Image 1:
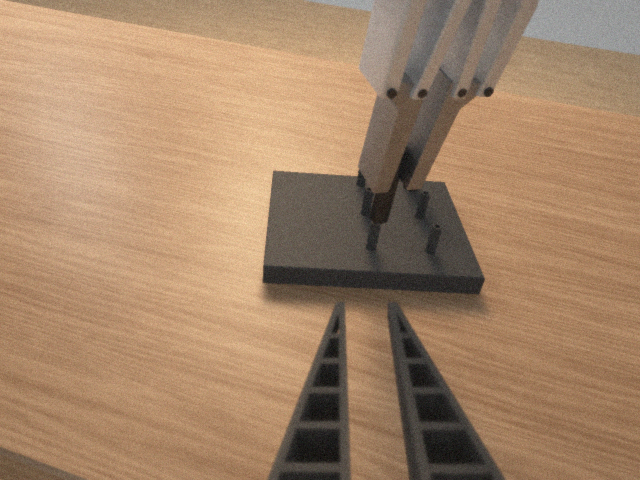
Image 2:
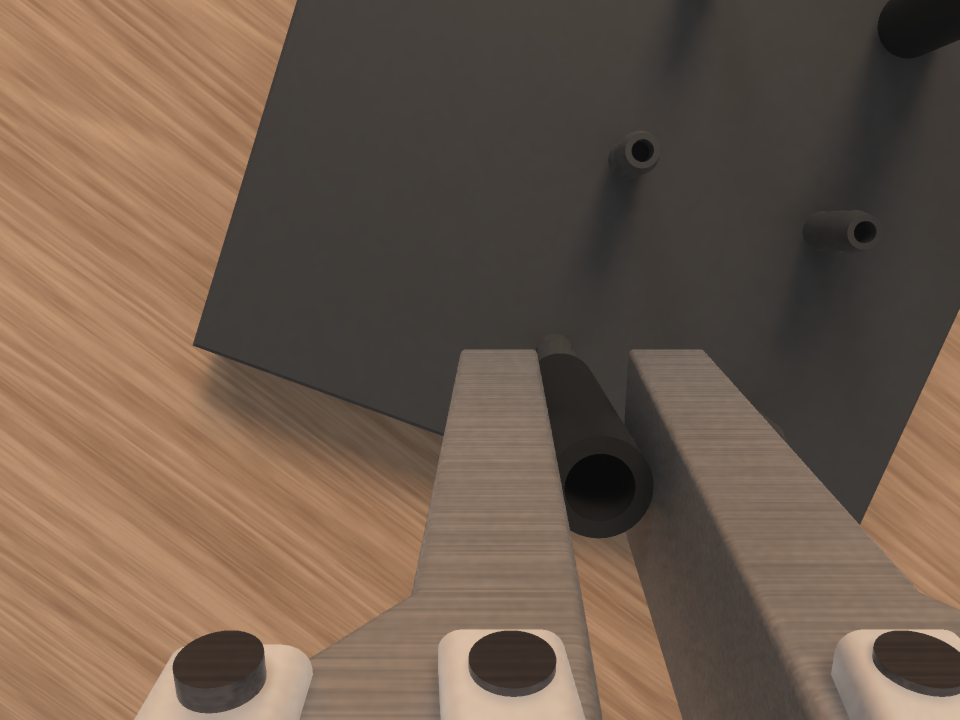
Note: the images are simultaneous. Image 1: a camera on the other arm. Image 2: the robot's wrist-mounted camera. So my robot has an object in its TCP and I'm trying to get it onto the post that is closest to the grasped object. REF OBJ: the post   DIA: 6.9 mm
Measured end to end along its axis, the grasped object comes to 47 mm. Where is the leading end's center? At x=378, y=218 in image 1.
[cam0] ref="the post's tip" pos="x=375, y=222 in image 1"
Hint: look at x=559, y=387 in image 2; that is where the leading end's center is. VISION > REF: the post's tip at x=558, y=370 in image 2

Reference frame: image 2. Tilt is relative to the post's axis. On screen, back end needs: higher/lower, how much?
Higher, 1.6°
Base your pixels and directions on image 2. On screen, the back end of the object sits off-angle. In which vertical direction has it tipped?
Down
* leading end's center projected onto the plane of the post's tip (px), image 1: x=377, y=224
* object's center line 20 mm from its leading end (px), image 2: x=573, y=420
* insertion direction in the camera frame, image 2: [0.05, -0.16, 0.99]
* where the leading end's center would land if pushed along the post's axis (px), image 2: x=558, y=382
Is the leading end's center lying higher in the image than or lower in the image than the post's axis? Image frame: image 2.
lower
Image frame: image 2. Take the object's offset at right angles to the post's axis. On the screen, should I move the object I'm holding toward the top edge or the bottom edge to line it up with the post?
top
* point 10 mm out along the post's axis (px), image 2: x=561, y=381
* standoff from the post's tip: 4 mm
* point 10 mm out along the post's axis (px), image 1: x=378, y=208
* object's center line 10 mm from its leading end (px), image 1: x=382, y=204
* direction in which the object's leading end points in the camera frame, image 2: [0.00, -0.19, 0.98]
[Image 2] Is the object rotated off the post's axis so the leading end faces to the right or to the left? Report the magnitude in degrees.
left, 2.6 deg
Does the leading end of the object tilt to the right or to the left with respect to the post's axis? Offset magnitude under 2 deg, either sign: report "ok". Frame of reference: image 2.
left
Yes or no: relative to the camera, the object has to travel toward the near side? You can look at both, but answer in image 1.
No
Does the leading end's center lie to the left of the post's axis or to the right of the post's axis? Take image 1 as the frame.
right
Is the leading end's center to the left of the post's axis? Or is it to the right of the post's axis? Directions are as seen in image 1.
right
